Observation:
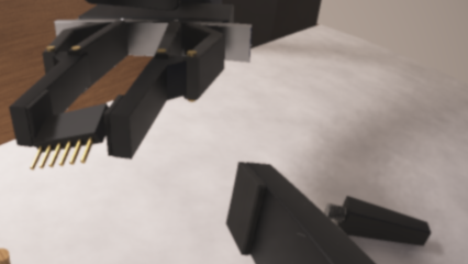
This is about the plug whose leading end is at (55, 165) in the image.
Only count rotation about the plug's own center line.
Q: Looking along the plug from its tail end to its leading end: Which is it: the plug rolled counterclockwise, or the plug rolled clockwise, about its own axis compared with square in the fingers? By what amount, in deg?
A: 20° clockwise
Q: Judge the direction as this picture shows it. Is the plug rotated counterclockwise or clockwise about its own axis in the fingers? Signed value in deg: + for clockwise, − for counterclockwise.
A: -20
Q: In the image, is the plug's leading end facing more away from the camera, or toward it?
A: Toward
